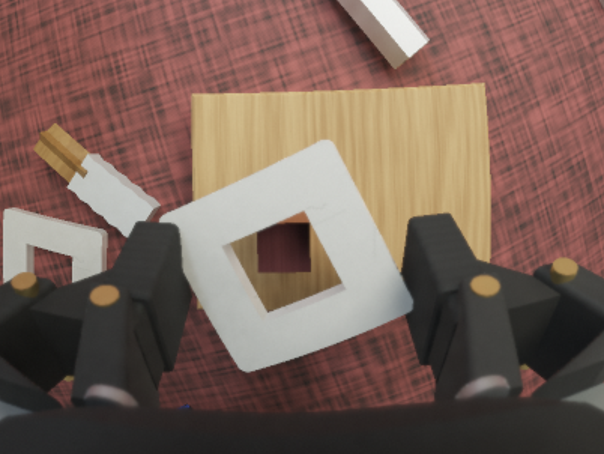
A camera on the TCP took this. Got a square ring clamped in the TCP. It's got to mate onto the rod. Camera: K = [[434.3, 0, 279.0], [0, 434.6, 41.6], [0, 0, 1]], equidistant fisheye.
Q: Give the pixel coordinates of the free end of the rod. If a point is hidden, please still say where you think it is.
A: [283, 248]

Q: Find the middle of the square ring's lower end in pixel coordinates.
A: [286, 261]

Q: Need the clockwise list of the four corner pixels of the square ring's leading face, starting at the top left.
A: [165, 213], [329, 135], [414, 299], [247, 363]

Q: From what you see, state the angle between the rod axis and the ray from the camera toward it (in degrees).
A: 14

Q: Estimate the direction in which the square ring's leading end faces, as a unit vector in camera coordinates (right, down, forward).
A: [0.16, 0.17, 0.97]

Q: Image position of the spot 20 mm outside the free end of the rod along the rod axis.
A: [281, 277]

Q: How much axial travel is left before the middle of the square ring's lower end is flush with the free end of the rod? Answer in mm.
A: Can't tell exactly when looking along the axis: probably 0 to 5 mm. A side view would help.

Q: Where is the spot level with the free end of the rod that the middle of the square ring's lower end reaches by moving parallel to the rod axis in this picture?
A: [286, 257]

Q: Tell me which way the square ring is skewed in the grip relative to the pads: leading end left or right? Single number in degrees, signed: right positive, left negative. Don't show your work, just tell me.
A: 8

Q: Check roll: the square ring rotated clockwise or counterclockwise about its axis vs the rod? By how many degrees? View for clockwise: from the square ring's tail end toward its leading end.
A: 25° counterclockwise

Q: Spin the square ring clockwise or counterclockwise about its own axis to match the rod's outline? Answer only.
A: clockwise

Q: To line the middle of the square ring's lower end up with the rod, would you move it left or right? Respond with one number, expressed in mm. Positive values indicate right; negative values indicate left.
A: -0.6

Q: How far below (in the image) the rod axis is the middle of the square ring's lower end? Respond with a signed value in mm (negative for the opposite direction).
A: 2.1

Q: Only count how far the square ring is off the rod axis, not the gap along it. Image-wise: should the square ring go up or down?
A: Up

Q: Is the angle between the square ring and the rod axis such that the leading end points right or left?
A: right

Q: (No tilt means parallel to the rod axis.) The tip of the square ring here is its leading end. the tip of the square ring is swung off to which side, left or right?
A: right

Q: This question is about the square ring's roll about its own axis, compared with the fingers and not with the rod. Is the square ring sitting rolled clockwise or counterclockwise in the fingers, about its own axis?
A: counterclockwise
